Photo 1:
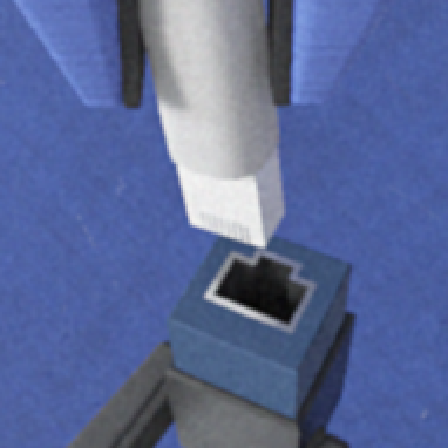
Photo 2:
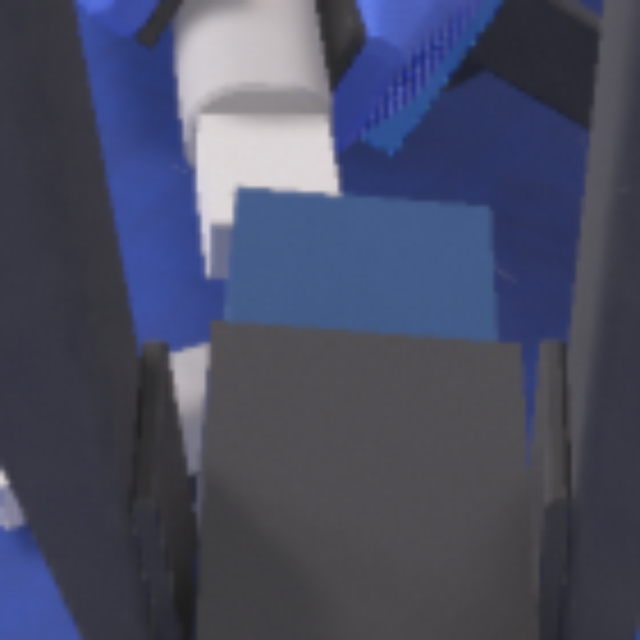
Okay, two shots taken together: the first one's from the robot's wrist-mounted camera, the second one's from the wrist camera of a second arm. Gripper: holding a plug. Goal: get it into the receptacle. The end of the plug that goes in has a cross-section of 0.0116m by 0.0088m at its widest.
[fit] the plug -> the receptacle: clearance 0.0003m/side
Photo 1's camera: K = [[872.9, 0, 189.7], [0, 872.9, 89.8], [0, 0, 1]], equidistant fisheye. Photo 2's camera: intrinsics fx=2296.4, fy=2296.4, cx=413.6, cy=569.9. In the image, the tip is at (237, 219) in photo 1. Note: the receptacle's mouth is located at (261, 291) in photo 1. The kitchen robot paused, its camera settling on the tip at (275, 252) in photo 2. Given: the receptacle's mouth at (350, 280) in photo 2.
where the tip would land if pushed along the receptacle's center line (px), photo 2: (274, 317)
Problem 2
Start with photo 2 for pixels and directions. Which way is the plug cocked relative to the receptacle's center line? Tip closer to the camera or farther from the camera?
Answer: closer
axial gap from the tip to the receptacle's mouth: 7.8 mm
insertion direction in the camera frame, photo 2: [0.02, 0.79, -0.61]
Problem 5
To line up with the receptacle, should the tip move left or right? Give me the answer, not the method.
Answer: right
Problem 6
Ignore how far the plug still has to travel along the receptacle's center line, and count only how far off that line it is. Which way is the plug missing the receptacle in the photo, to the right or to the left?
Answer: It's missing it to the left.
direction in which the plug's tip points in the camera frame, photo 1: [0.15, 0.75, 0.65]
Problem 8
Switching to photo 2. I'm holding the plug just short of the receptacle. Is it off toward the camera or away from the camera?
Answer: It's off away from the camera.
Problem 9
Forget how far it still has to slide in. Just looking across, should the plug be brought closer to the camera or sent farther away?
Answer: closer
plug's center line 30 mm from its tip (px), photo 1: (209, 56)
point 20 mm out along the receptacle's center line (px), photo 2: (350, 120)
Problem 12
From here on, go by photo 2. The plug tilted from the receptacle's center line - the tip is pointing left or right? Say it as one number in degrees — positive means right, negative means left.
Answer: 6
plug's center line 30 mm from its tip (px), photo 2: (246, 39)
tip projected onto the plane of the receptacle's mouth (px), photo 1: (239, 249)
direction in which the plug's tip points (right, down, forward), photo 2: [0.13, 0.77, -0.63]
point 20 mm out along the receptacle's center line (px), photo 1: (259, 210)
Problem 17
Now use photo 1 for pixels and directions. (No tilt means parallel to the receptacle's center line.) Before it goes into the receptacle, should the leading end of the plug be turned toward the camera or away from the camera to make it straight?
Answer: away
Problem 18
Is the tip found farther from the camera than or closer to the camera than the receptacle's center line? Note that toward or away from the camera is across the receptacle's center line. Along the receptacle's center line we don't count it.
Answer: farther
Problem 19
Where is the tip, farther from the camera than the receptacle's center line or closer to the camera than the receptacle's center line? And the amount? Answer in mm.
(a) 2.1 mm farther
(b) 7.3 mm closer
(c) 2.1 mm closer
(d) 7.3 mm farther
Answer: d
